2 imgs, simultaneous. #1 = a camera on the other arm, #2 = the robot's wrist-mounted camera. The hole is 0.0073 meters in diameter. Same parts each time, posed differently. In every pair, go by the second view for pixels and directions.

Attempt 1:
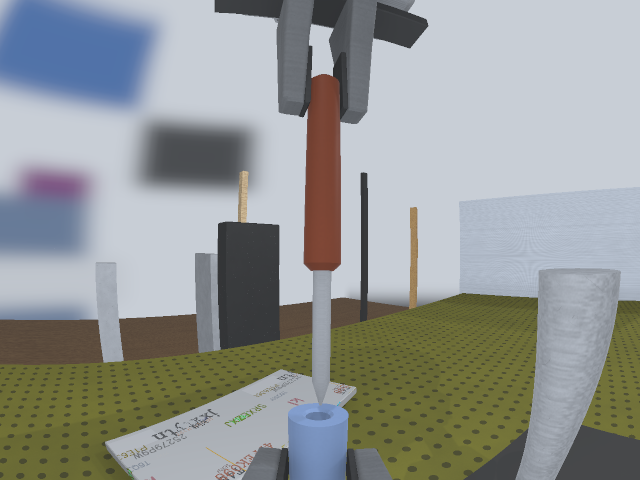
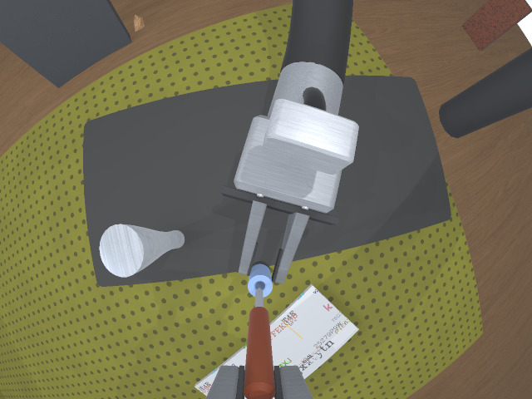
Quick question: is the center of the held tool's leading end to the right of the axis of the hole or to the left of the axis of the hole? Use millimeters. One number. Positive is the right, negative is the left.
-0.7
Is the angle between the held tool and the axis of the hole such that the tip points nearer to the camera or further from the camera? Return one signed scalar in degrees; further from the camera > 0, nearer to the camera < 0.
0
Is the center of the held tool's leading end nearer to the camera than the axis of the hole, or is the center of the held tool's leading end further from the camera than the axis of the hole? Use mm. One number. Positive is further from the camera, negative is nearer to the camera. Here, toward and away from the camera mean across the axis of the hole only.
0.1
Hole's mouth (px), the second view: [260, 286]
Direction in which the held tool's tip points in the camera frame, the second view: [-0.03, -0.02, 1.00]

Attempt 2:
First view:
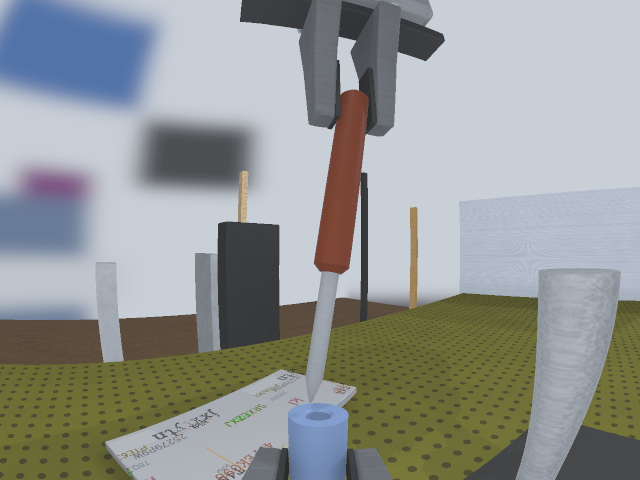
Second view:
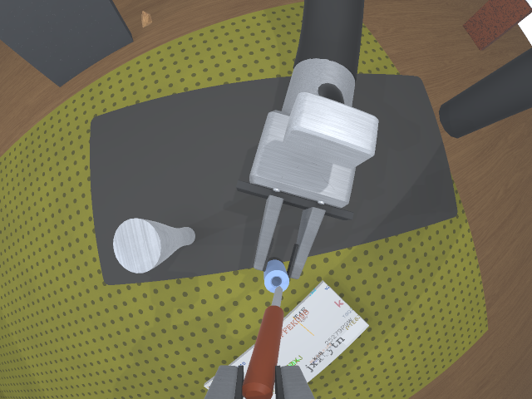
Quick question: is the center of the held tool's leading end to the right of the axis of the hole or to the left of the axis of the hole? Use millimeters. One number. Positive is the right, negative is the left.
1.3
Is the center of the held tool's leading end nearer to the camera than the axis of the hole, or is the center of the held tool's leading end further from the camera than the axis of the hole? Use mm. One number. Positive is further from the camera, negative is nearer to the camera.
2.6
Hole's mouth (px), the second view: [276, 281]
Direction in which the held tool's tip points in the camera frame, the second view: [0.12, -0.03, 0.99]

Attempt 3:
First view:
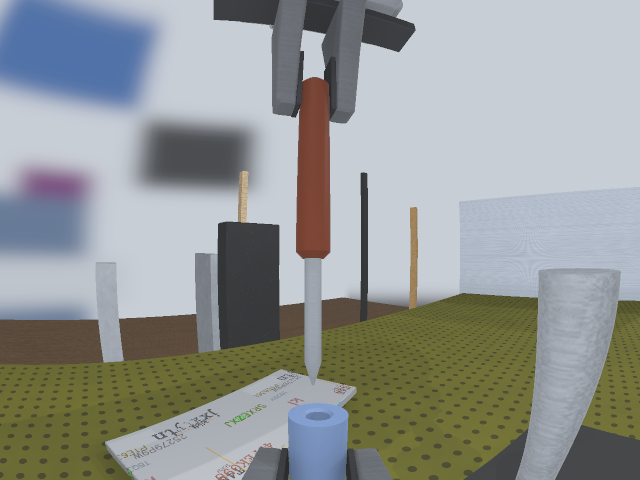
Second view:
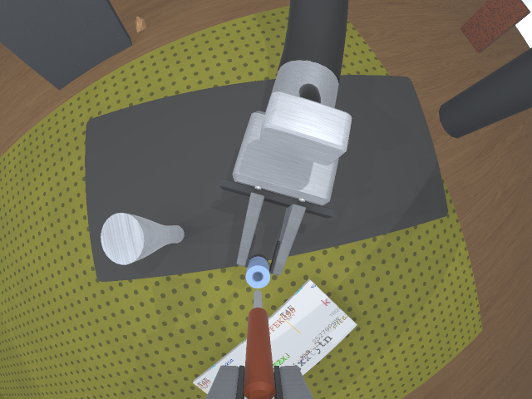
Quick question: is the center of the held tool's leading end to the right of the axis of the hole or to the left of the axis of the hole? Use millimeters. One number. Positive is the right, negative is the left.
-0.1
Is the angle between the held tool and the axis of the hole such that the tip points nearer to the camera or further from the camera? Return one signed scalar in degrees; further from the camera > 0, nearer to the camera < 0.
0
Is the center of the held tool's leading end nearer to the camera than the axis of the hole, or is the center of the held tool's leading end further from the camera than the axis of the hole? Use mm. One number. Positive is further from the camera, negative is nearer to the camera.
7.3
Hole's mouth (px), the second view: [257, 277]
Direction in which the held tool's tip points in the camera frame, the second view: [-0.04, 0.00, 1.00]

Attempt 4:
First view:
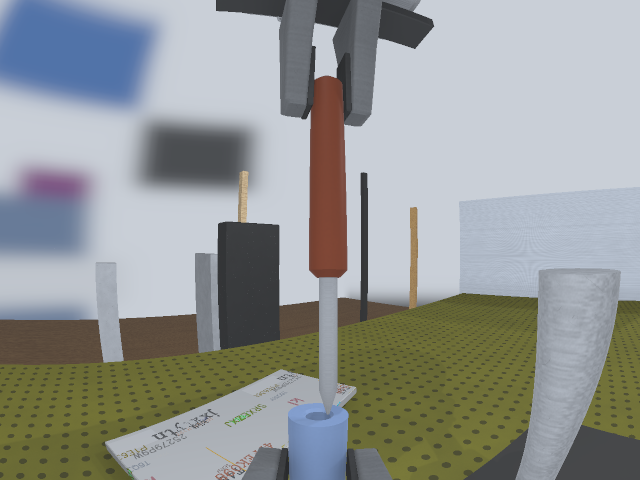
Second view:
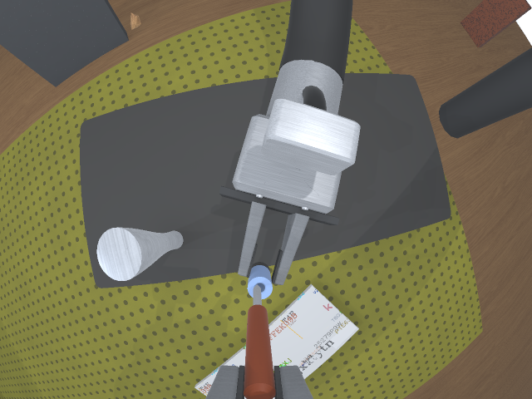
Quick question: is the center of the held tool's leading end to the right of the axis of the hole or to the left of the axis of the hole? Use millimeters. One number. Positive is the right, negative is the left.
-2.1
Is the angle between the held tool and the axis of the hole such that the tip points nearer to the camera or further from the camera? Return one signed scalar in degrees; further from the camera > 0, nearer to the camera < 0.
-1
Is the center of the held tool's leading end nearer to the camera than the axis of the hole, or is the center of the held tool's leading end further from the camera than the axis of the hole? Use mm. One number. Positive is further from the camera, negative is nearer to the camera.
-2.9
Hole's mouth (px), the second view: [260, 288]
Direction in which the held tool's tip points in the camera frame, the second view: [-0.04, -0.04, 1.00]
